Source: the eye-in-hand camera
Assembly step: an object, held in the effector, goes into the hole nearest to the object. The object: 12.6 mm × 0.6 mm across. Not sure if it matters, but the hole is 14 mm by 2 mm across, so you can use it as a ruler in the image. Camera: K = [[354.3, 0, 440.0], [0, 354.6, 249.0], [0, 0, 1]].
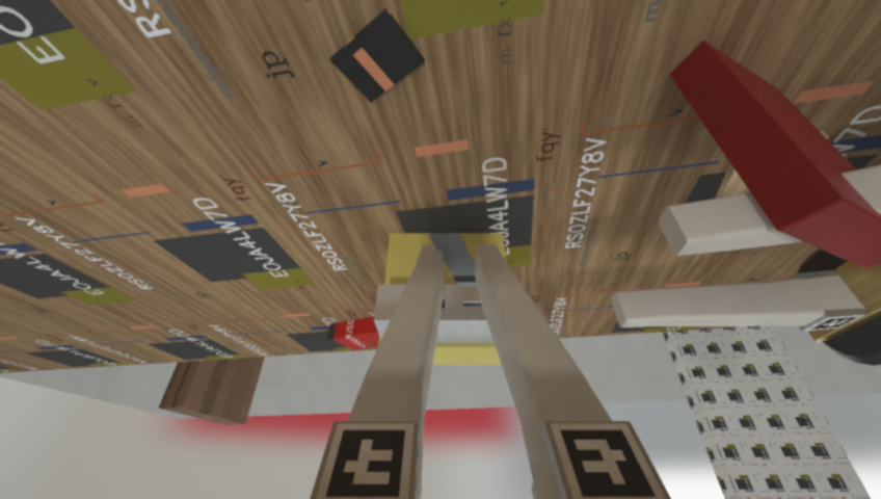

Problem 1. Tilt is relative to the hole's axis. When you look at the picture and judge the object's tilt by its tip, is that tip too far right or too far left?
The tip is too far right.
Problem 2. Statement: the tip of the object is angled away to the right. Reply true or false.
true
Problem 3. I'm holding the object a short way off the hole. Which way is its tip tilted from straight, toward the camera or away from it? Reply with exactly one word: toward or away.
away
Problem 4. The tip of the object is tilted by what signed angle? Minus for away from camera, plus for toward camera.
-5°
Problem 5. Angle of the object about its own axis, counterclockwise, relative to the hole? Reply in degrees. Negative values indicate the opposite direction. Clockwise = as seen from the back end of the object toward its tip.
-11
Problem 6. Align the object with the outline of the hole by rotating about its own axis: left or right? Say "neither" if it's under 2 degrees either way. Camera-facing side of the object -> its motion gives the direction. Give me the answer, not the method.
Right
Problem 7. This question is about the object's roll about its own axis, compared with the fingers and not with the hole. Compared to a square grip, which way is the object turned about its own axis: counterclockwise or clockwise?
Clockwise
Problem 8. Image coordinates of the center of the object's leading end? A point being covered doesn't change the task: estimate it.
(471, 285)
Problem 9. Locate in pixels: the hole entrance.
(477, 303)
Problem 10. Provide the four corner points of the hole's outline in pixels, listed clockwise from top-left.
(463, 302), (490, 302), (490, 305), (463, 305)
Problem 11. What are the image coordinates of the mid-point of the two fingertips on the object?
(459, 260)
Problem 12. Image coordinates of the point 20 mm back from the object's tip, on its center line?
(460, 264)
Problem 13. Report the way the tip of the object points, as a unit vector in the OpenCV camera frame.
[0.31, 0.53, 0.79]
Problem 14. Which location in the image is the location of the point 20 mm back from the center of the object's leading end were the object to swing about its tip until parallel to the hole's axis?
(474, 262)
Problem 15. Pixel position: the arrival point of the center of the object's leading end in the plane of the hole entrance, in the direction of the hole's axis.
(468, 301)
